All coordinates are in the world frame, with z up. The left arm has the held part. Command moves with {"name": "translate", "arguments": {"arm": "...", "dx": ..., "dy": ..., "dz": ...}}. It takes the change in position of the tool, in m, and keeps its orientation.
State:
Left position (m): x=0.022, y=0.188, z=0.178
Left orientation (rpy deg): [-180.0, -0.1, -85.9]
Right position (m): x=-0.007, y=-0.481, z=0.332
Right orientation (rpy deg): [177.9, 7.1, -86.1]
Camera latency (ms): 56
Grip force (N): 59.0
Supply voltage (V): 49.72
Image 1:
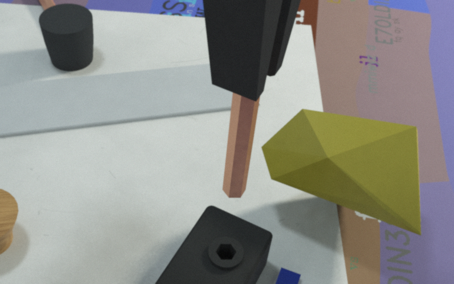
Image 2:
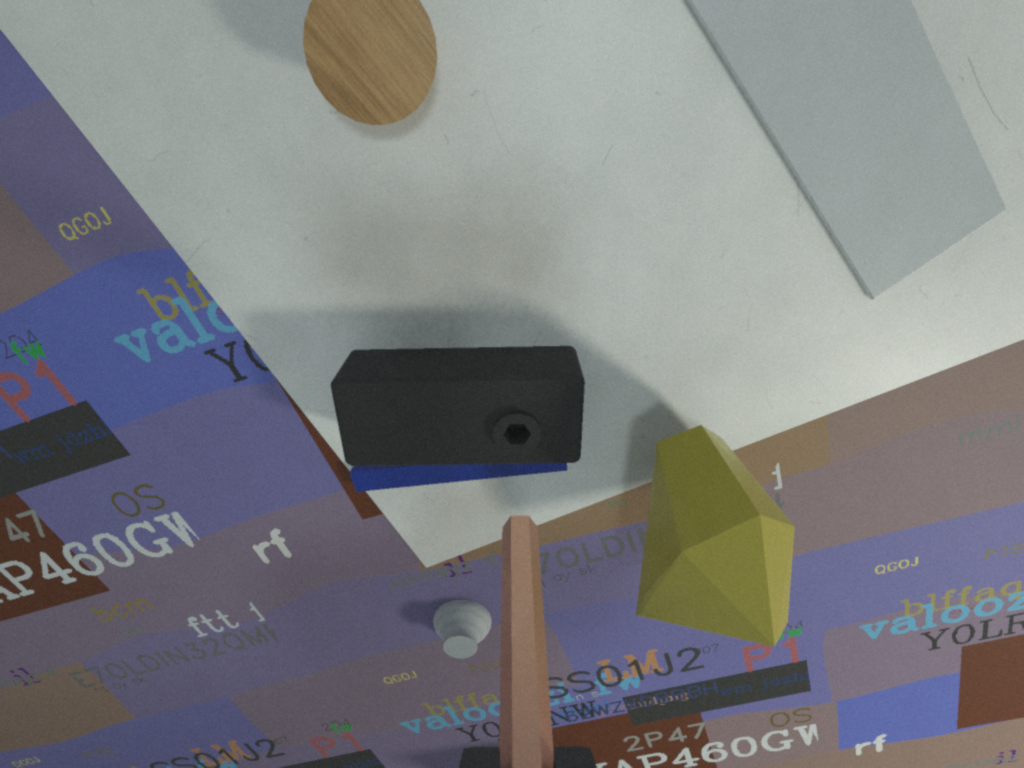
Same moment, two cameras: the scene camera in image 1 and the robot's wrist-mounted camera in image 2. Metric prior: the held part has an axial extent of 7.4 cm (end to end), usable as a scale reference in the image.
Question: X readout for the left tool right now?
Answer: 0.022 m
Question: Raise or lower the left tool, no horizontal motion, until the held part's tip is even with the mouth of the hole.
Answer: {"name": "translate", "arguments": {"arm": "left", "dx": 0.000, "dy": 0.000, "dz": -0.045}}
